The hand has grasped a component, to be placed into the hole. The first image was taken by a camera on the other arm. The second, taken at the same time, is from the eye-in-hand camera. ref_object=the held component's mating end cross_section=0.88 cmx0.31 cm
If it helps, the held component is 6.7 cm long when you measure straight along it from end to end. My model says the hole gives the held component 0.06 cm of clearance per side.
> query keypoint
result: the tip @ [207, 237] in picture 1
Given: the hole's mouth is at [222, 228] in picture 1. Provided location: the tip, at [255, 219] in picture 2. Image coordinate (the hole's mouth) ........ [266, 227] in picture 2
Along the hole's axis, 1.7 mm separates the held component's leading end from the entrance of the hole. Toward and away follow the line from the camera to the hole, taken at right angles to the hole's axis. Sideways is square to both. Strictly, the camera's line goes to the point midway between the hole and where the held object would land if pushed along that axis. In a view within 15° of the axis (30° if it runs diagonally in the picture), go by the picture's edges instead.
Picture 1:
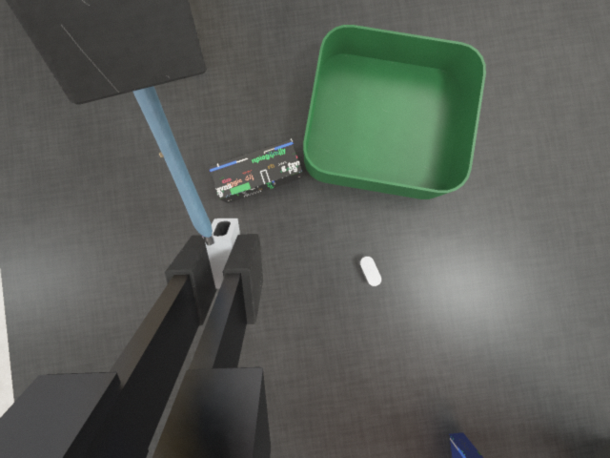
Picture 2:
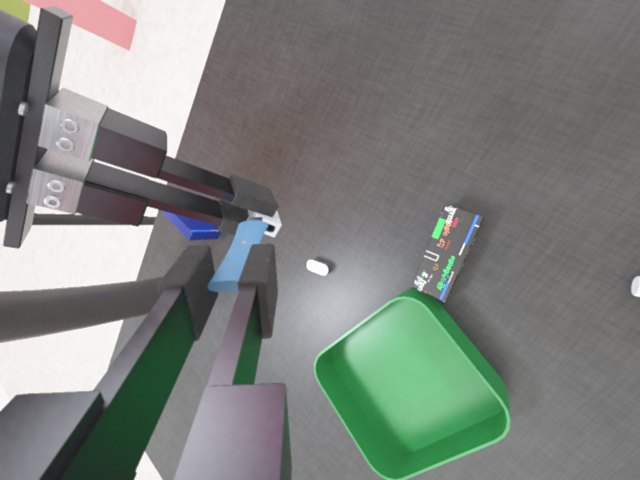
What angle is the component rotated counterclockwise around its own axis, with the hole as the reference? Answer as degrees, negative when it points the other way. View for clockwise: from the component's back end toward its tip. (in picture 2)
+30.7
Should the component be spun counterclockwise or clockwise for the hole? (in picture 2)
Clockwise
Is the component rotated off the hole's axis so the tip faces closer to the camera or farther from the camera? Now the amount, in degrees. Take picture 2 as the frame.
farther, 11.2°
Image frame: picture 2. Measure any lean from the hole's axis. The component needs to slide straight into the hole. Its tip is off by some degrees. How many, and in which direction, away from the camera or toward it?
11.2 degrees, away from the camera.
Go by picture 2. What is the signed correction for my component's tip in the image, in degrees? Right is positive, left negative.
-11.8°
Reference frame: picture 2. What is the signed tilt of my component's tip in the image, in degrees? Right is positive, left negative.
11.8°
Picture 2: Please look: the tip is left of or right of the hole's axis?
left
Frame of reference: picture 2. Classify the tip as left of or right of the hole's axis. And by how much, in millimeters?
left, 5.0 mm
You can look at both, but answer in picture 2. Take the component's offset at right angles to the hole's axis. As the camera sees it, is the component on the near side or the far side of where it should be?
the near side
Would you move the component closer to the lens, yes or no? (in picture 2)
No
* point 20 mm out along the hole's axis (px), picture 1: [212, 179]
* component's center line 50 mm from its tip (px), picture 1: [145, 94]
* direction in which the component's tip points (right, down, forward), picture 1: [0.03, 0.67, 0.75]
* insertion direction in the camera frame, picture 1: [0.01, 0.85, 0.53]
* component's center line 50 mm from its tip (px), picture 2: [238, 263]
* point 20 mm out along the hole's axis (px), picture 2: [271, 246]
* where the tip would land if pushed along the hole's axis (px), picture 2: [255, 218]
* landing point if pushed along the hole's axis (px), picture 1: [208, 241]
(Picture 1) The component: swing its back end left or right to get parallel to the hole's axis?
right
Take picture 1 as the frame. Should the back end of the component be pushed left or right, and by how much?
Right, 6.9°
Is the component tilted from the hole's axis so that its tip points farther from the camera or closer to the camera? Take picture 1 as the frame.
farther
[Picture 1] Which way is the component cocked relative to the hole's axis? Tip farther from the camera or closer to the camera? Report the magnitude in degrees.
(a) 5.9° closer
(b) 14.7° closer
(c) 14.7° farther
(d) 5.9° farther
c
